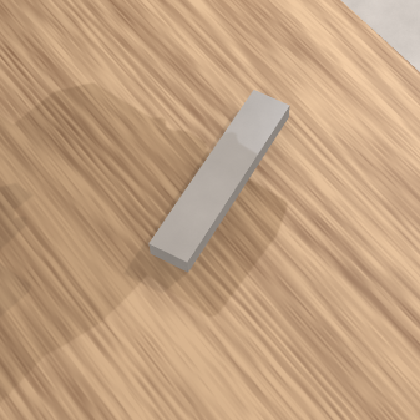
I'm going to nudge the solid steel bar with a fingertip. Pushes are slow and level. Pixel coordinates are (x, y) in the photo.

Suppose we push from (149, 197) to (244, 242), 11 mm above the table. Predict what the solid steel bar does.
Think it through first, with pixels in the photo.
In the photo, it goes mostly right.
The center of mass is at (222, 177).
The push's line passes below the center of mass.
Pushing right, below the center of mass, turns it counterclockwise.
Answer: It slides, and turns counterclockwise by about 45° (seen from above).
